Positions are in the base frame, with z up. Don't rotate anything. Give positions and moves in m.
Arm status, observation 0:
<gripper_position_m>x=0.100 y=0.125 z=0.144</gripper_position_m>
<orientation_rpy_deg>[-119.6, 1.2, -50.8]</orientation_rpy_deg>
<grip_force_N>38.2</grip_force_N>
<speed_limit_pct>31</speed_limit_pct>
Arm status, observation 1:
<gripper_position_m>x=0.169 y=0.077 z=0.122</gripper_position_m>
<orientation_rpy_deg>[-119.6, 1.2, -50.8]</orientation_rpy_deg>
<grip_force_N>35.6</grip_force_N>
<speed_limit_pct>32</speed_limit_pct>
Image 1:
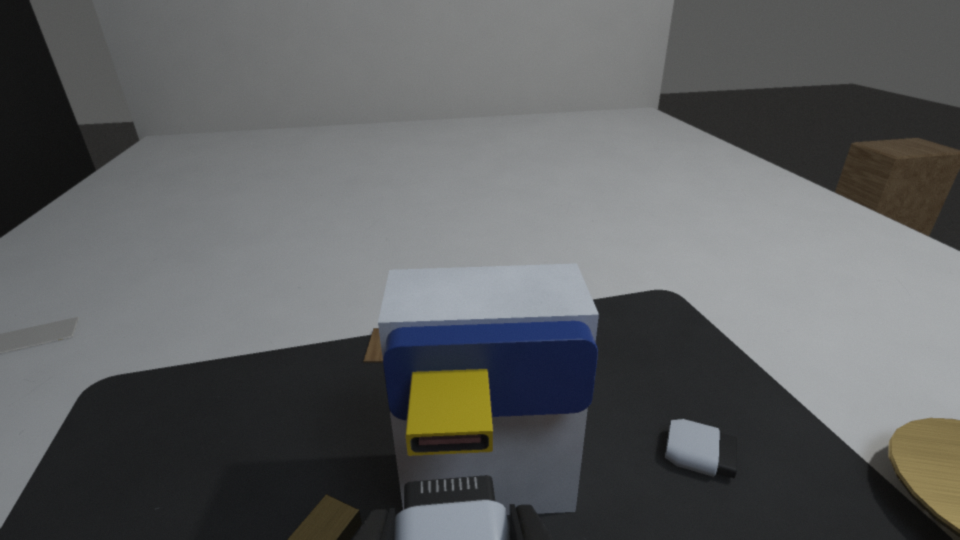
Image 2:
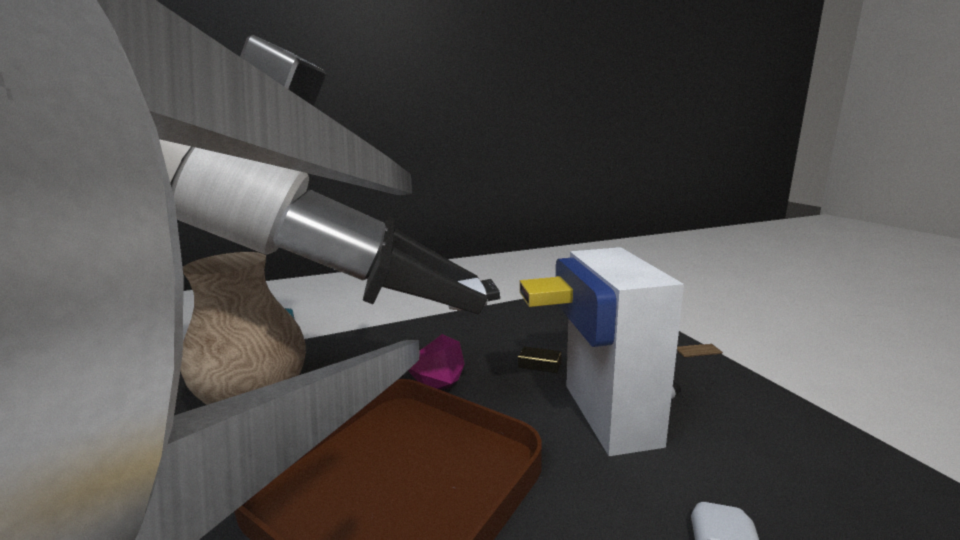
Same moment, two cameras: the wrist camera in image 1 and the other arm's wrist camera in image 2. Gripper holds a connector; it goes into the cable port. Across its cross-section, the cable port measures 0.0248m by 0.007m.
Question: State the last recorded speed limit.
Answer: 32%
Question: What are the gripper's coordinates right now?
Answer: x=0.169 y=0.077 z=0.122
